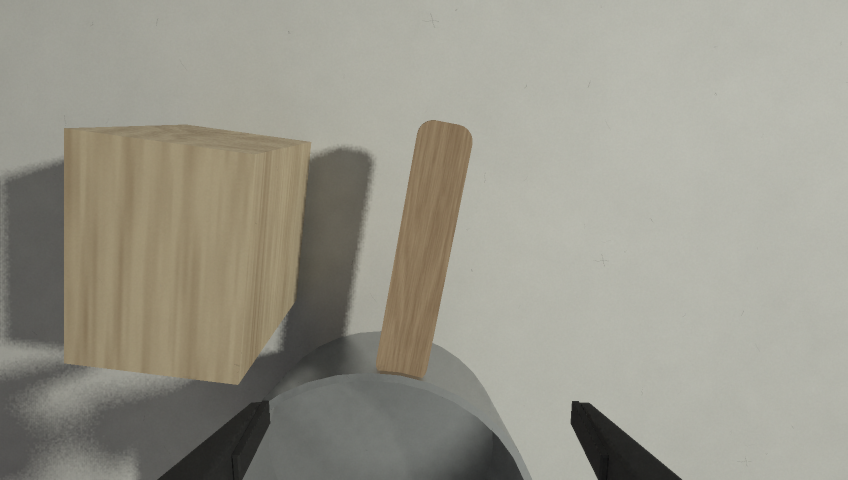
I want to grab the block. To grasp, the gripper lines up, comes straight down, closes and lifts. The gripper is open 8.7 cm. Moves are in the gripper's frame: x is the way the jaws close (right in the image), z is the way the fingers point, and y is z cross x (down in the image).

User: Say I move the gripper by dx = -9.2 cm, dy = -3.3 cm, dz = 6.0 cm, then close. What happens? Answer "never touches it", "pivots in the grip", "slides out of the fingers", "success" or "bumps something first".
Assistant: success

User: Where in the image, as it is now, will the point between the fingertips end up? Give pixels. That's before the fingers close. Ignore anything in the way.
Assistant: [179, 250]

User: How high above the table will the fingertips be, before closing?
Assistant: 7.8 cm
